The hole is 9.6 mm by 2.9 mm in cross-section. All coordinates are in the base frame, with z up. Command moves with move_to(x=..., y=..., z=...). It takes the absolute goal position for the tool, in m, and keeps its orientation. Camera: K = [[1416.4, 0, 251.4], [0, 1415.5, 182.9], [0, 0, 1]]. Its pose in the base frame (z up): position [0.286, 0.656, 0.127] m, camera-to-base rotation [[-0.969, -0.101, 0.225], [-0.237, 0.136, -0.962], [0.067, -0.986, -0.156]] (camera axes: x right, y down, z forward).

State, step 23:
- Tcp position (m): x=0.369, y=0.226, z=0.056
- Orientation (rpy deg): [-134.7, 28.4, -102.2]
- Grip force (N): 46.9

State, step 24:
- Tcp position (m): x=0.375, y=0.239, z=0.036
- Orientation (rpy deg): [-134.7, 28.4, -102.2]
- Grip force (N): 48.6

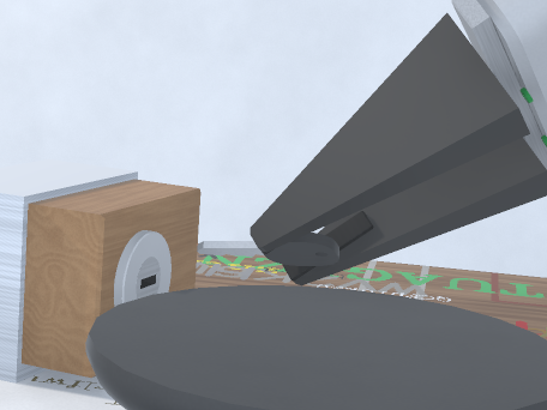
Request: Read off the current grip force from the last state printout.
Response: 48.6 N

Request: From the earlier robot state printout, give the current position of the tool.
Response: x=0.375, y=0.239, z=0.036

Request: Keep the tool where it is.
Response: move_to(x=0.375, y=0.239, z=0.036)
